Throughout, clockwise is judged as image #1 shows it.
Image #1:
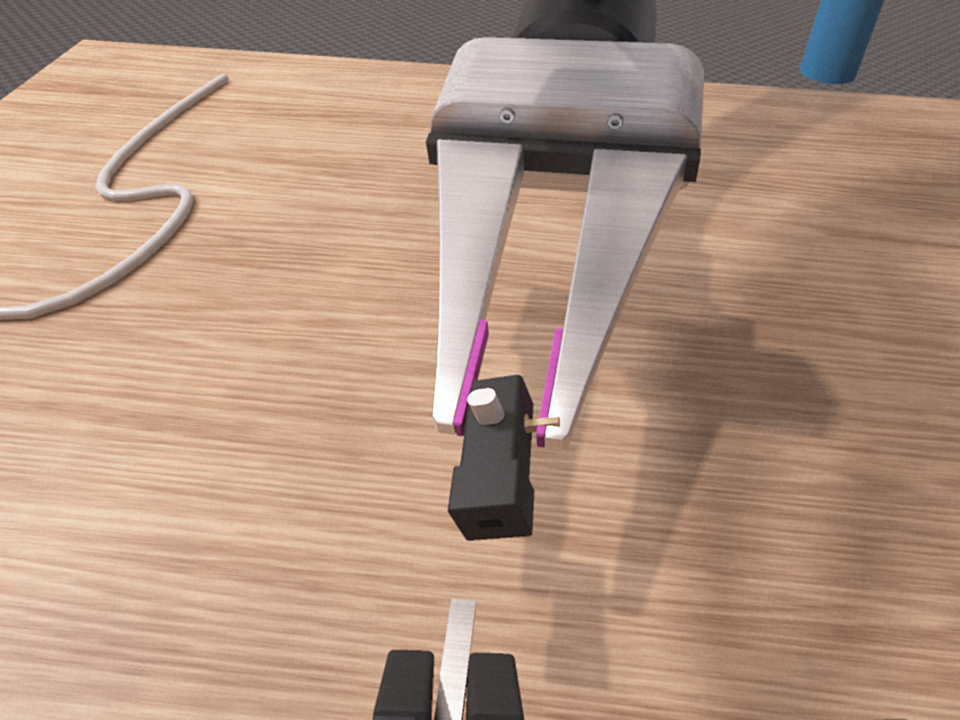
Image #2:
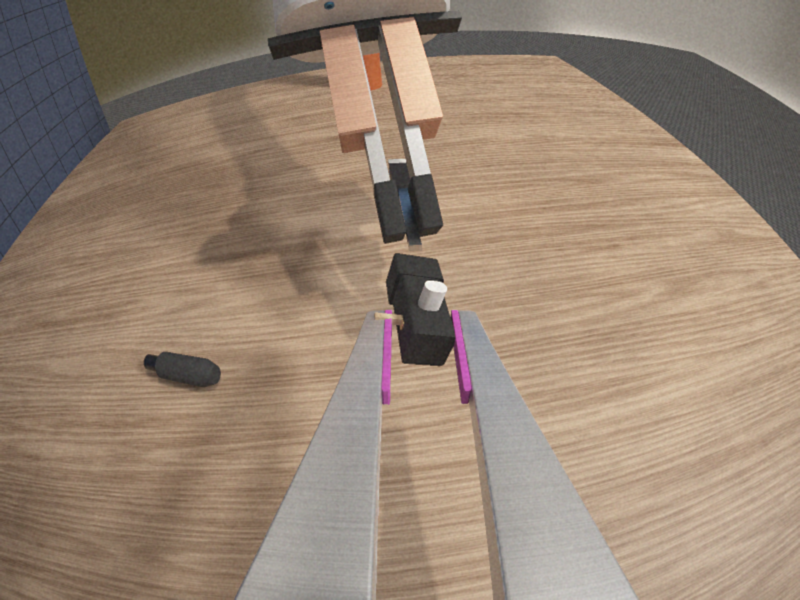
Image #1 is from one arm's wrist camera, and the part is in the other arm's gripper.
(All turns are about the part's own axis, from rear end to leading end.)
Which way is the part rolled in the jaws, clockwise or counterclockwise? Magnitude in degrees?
Counterclockwise, 14.7°
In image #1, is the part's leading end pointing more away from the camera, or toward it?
Toward
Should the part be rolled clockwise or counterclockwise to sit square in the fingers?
Clockwise
